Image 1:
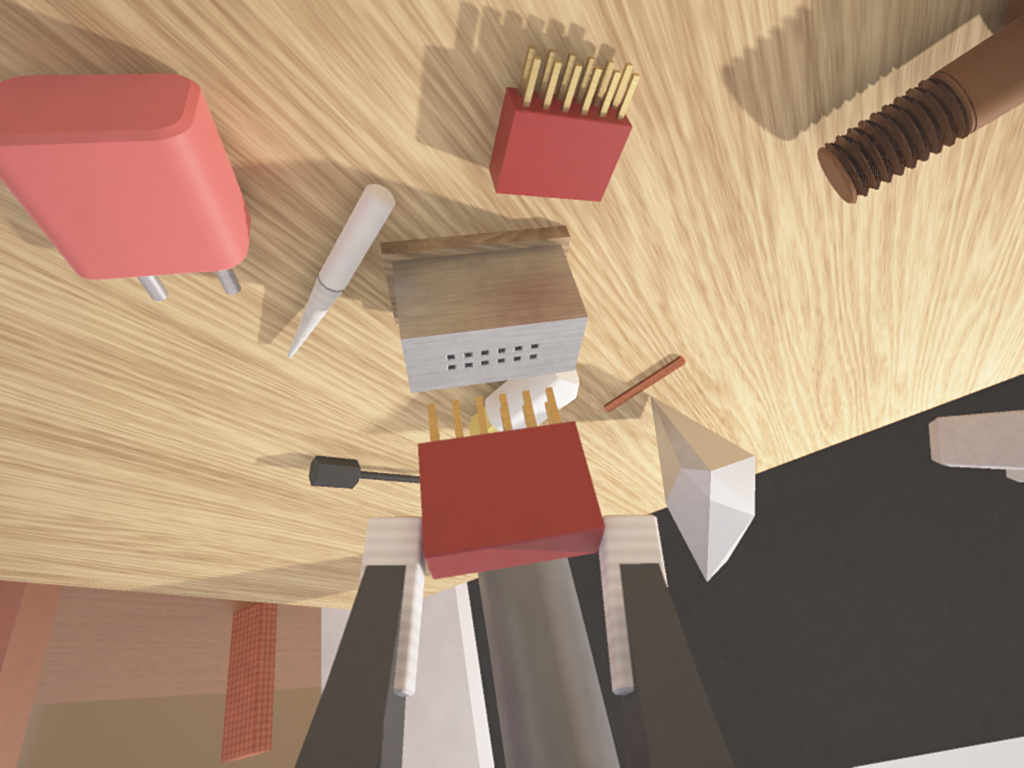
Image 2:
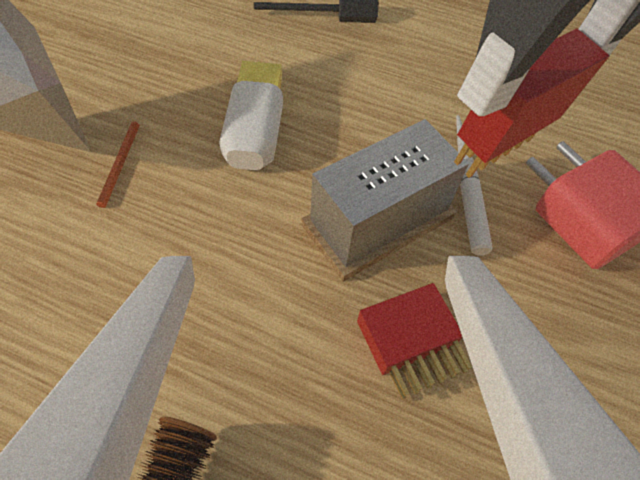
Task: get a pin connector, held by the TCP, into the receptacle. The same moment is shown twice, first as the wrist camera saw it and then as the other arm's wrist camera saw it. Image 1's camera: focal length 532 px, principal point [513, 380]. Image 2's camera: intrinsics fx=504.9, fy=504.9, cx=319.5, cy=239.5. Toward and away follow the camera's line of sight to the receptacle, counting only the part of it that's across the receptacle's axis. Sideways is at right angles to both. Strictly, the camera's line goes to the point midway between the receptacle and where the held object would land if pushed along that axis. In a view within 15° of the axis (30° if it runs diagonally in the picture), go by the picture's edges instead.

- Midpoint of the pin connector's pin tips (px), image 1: [491, 404]
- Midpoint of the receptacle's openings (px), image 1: [493, 357]
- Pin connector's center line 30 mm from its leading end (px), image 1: [513, 534]
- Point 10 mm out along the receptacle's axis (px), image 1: [499, 384]
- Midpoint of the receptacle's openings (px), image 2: [393, 167]
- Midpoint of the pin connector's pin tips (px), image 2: [493, 151]
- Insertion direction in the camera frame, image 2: [-0.04, 0.51, 0.86]
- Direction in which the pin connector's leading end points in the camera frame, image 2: [-0.12, 0.47, 0.88]
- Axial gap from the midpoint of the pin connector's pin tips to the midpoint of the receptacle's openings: 35 mm
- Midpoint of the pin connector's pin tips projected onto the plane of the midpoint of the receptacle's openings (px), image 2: [460, 215]
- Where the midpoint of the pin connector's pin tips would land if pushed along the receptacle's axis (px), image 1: [467, 290]

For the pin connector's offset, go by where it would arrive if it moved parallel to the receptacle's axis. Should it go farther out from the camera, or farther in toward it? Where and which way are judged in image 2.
Farther out from the camera, 11 mm.

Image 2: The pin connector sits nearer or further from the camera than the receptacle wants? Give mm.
Nearer, 11 mm.

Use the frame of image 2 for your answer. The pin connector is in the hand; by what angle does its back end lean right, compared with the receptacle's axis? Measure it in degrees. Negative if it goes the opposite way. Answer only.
5

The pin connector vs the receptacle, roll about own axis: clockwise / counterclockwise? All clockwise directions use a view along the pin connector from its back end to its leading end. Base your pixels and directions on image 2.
Counterclockwise

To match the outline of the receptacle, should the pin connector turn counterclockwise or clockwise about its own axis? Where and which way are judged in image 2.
Clockwise
